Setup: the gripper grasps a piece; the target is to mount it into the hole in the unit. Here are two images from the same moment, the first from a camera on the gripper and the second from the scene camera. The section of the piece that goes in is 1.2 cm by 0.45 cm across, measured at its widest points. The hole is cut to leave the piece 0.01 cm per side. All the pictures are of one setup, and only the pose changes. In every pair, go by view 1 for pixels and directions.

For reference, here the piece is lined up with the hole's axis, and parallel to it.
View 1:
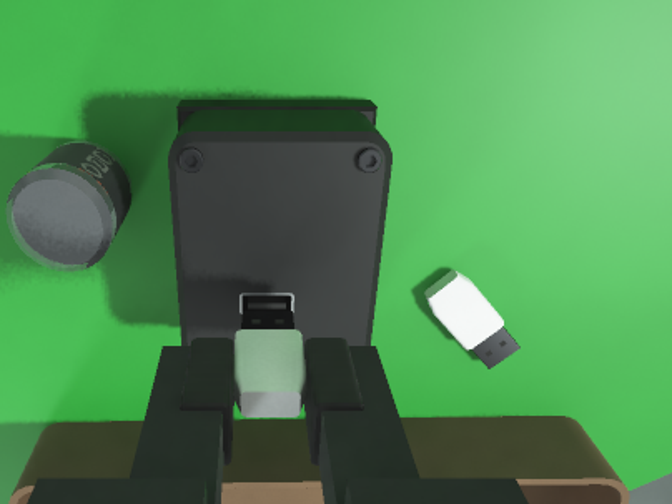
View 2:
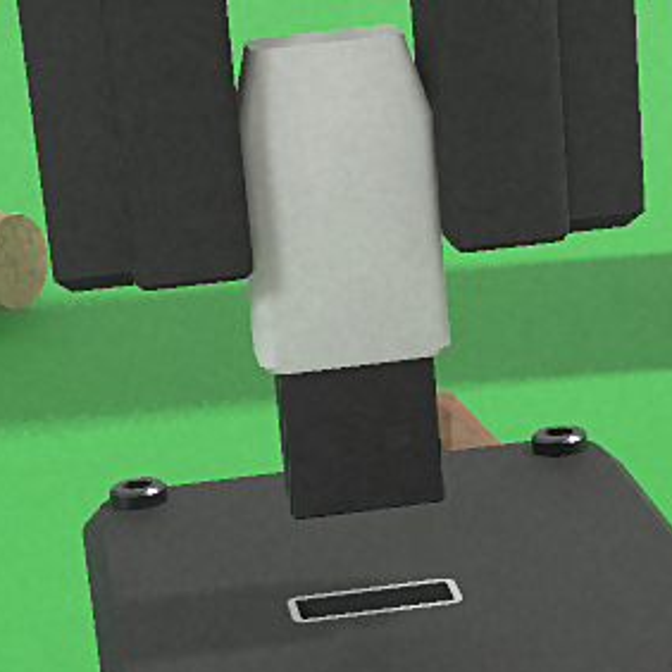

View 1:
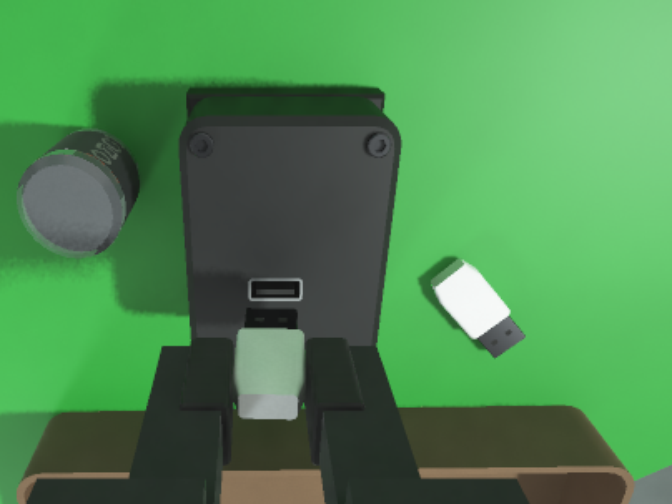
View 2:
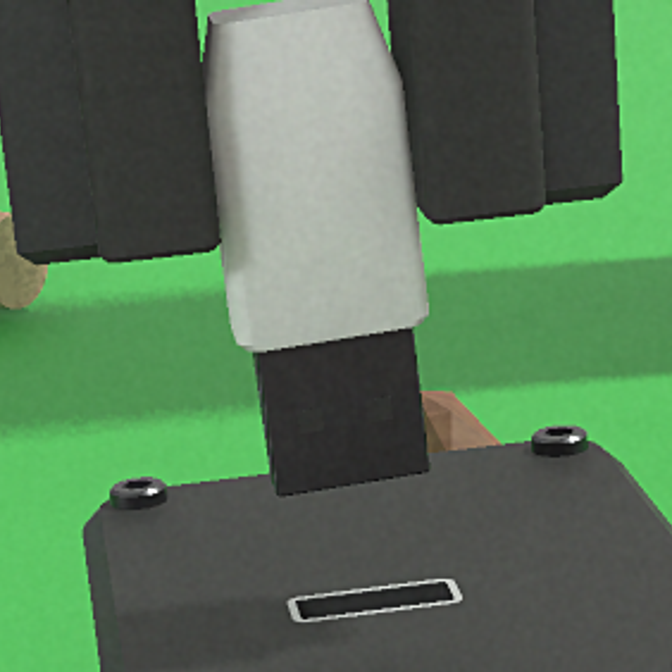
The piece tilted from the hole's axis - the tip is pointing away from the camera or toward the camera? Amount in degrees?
1.7 deg toward

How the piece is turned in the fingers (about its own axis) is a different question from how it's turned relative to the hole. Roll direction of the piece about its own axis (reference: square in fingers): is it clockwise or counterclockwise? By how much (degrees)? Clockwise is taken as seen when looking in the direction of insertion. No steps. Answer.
0.0 deg

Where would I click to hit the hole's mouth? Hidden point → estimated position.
(275, 289)

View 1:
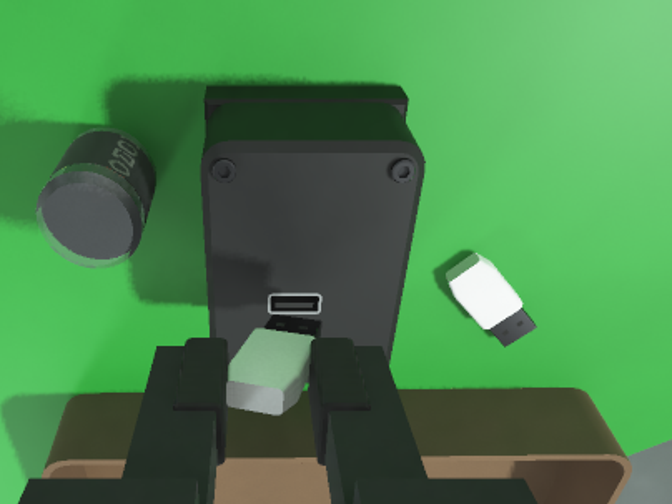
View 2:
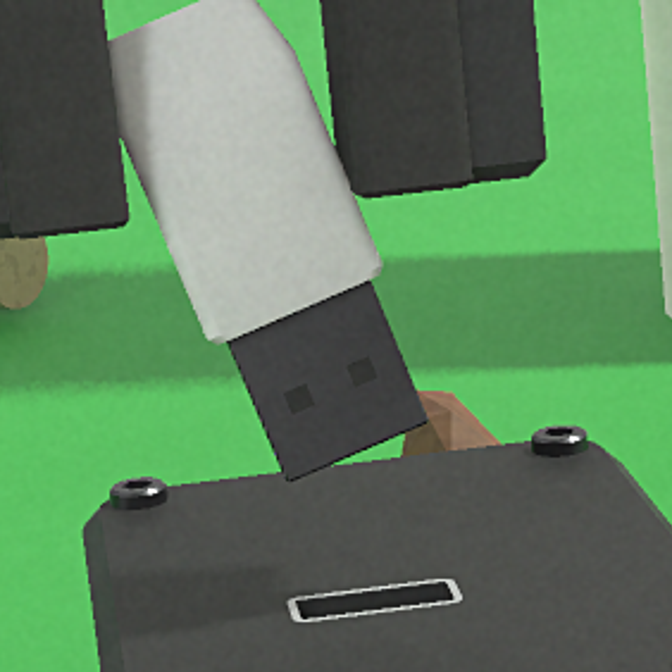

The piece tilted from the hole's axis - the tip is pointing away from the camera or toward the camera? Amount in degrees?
13.5 deg away

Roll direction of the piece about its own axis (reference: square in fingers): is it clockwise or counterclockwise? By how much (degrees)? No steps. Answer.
1.7 deg clockwise

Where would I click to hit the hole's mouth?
(294, 303)

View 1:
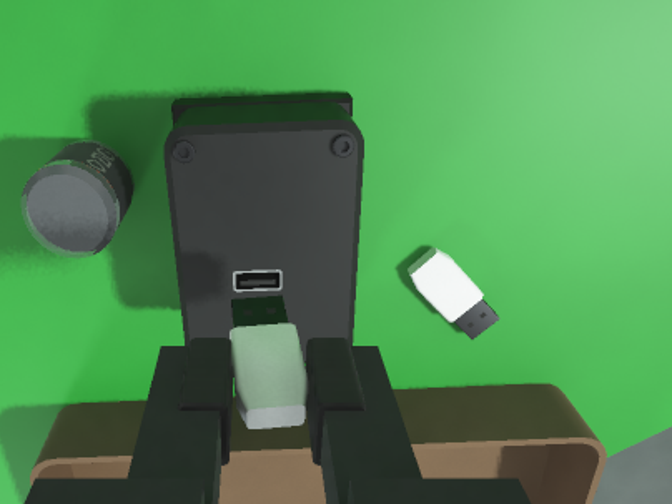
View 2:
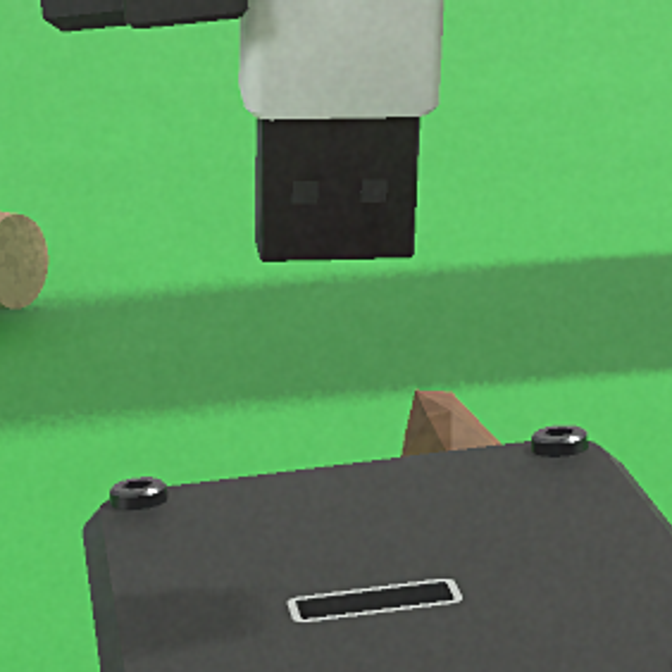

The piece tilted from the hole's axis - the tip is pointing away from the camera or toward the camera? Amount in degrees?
11.8 deg toward

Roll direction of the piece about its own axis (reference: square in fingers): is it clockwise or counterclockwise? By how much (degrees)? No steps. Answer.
1.1 deg counterclockwise

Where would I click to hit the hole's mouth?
(257, 280)

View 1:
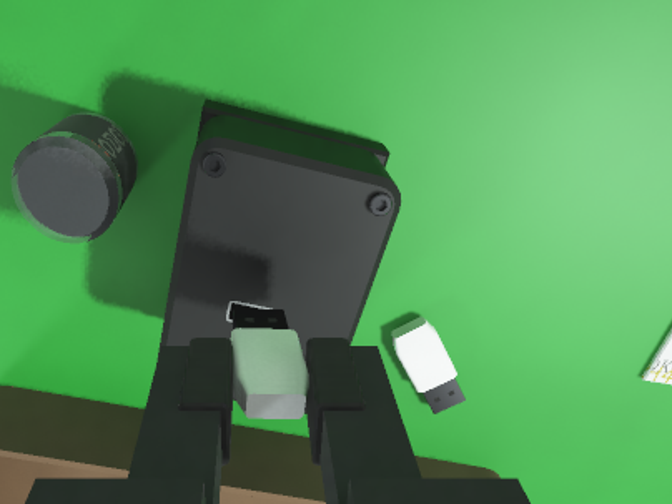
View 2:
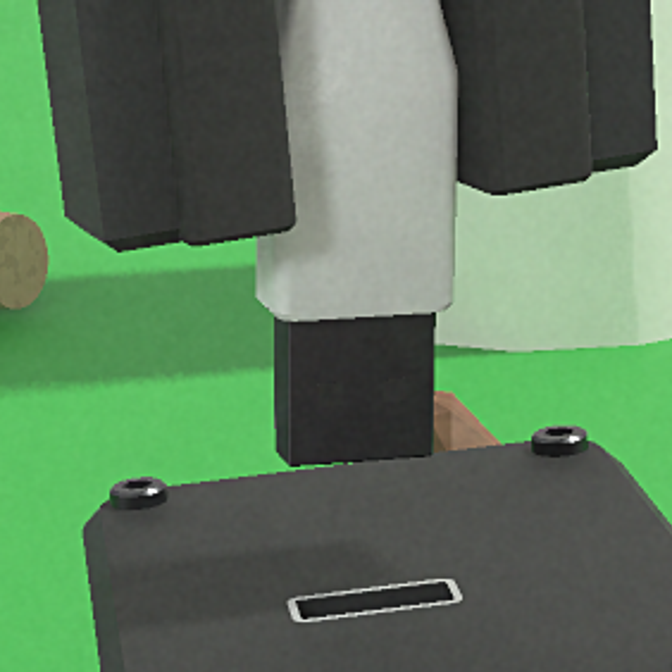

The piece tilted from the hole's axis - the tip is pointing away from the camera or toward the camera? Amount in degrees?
1.6 deg toward

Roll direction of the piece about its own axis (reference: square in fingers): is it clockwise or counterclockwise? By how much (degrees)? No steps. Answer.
4.6 deg clockwise

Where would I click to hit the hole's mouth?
(253, 315)
